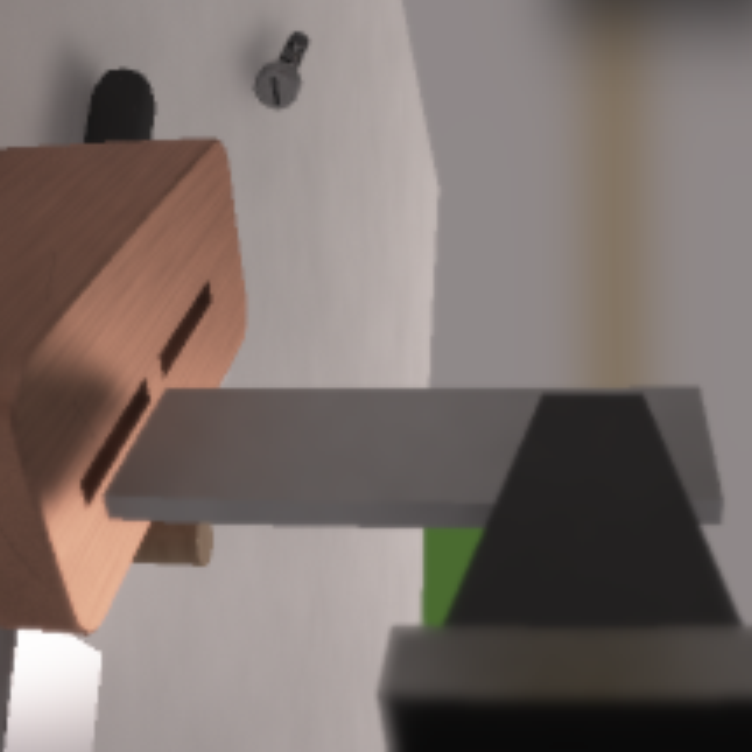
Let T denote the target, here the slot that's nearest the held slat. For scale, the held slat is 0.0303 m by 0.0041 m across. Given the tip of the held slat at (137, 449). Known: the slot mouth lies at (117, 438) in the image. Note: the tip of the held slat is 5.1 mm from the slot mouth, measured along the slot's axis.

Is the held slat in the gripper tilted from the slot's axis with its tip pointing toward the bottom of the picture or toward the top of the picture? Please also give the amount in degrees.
0°

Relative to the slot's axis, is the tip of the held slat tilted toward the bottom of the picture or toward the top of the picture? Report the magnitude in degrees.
0°

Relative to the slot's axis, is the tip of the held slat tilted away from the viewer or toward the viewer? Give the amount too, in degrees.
0°

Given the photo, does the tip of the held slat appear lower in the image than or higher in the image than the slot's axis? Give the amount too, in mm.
1.5 mm lower

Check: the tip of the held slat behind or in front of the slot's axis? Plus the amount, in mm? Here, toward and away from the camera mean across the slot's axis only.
3.9 mm in front

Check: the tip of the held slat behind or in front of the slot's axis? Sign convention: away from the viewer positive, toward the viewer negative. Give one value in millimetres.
-3.9
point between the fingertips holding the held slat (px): (592, 432)
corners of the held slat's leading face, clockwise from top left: (165, 388), (169, 410), (107, 519), (101, 495)
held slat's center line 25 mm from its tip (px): (297, 452)
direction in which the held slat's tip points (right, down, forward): [-1.00, 0.01, -0.02]
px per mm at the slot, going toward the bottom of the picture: 6.5
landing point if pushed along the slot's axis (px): (107, 448)
